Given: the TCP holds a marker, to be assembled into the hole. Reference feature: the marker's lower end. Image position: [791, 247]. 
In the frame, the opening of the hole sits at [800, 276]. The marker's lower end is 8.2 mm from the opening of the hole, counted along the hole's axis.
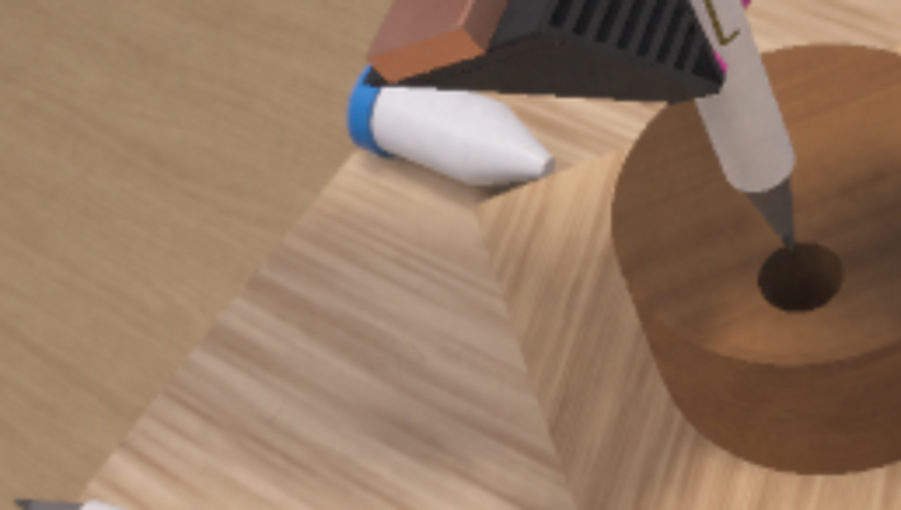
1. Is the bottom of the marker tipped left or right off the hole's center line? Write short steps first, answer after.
Bottom at [791, 247]
50 mm back along its center line: [723, 66]
If it were straight, that would be at [751, 68]
The difference has a component of 27.0 px left
At about 6.06 px/mm, that's 27.0 / 6.06 = 4.5 mm
Its rear end leans asin(4.5 / 50) = 5° that way, so its bottom points right
So: right

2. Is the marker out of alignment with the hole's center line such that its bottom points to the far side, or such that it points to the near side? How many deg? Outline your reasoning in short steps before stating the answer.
If it were straight, the marker would be seen about 37° from end-on
It's seen about 40° from end-on
Its rear end leans 40 - 37 = 3° to the far side, so its bottom points to the near side
So: near side, 3 degrees
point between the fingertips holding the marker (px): [716, 43]
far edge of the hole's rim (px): [792, 243]
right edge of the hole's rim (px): [842, 267]
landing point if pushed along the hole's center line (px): [797, 272]
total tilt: 6 degrees
